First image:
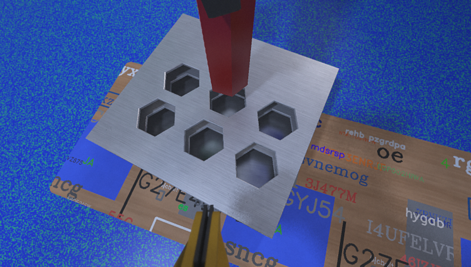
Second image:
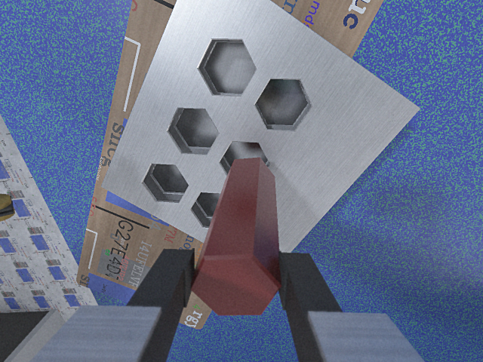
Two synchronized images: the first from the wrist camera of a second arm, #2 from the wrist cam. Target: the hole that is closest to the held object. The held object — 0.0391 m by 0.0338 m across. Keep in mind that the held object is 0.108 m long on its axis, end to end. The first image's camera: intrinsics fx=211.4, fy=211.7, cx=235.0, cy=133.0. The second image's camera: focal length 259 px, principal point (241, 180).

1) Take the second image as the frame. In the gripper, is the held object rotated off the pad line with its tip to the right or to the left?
right

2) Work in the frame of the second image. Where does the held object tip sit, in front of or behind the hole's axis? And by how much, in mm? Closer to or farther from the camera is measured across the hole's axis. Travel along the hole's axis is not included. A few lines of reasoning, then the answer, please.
The second image: tip at (249, 177), hole at (244, 163)
The first image: tip at (228, 80), hole at (227, 98)
Let g be the gap along the axis, d the offset away from the second image's camera, and s the offset to the right in the second image
s ≈ 6.5 mm
In the second image it looks 9.6 mm out along the axis: 0.35 g + 0.94 d - 0.04 s = 9.6
In the first image it looks 17.0 mm out along the axis: 0.51 g - 0.2 d + 0.84 s = 17.0
Solving: g = 23.3 mm, d = 1.8 mm
Answer: behind, 1.8 mm

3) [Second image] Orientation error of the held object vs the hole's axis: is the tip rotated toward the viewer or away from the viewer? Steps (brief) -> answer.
If it were straight, the held object would be seen about 23° from end-on
It's seen about 25° from end-on
Its rear end leans 25 - 23 = 2° away from the viewer, so its tip points toward the viewer
Answer: toward

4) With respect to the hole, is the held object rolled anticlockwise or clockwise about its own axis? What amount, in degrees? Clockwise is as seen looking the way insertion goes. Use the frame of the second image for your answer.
anticlockwise, 8°
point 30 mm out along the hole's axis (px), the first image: (225, 81)
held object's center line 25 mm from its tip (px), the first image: (227, 62)
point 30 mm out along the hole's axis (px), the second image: (241, 177)
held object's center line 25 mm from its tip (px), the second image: (247, 193)
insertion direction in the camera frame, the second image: [0.10, -0.40, 0.91]
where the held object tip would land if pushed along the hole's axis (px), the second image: (251, 167)
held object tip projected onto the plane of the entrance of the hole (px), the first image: (229, 93)
